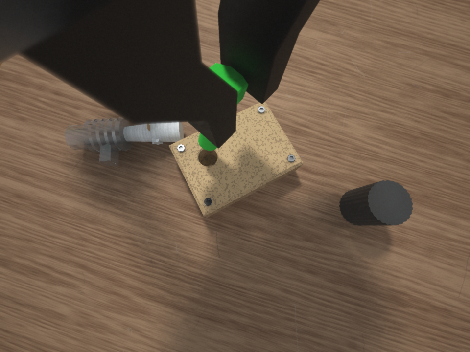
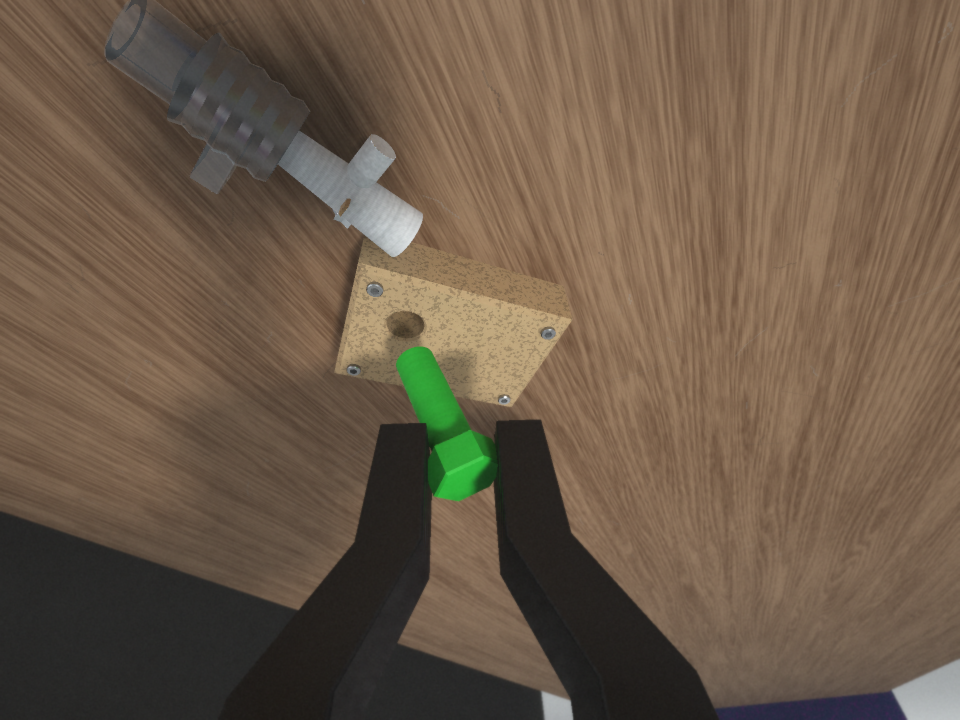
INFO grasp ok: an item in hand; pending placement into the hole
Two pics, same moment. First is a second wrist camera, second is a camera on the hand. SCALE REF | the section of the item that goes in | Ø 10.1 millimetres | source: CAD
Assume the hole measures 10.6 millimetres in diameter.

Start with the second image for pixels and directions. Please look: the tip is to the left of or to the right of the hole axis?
Right

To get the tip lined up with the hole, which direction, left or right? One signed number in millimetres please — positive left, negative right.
+3.1
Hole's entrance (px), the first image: (207,156)
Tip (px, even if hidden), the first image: (208,142)
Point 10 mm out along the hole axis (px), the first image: (205,150)
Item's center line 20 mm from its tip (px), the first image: (216,113)
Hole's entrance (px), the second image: (405,326)
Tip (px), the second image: (414,359)
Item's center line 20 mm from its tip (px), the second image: (440,417)
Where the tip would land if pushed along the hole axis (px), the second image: (416,324)
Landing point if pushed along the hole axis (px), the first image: (210,151)
